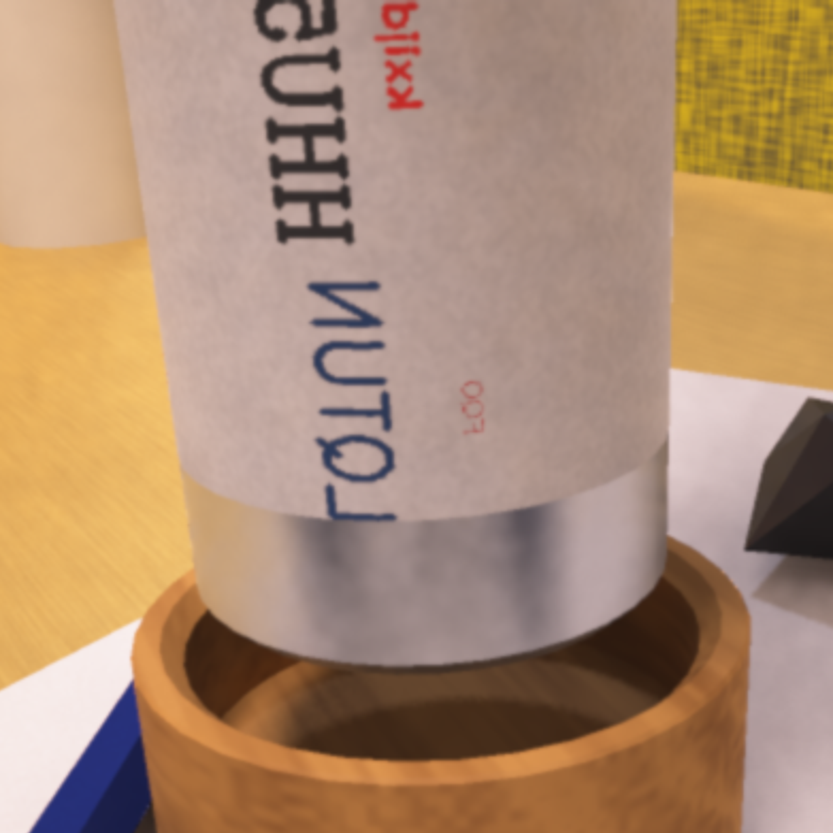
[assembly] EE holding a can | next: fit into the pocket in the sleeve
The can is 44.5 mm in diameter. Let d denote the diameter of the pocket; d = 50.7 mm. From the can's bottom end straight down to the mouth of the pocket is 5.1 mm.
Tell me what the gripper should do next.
It's lined up and straight, so push it straight in.
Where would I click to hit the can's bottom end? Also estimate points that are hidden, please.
(433, 569)
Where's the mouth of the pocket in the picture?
(441, 609)
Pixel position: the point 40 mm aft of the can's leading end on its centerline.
(406, 140)
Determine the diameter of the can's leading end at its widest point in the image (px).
423 px
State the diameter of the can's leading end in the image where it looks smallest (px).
181 px
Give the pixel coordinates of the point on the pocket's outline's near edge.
(449, 746)
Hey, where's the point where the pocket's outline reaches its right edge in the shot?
(695, 594)
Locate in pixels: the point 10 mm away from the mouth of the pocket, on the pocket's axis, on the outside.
(436, 515)
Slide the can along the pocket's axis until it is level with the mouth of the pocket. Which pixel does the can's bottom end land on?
(435, 616)
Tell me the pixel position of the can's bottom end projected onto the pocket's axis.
(438, 562)
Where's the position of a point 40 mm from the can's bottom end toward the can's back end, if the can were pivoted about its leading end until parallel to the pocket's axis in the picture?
(409, 139)
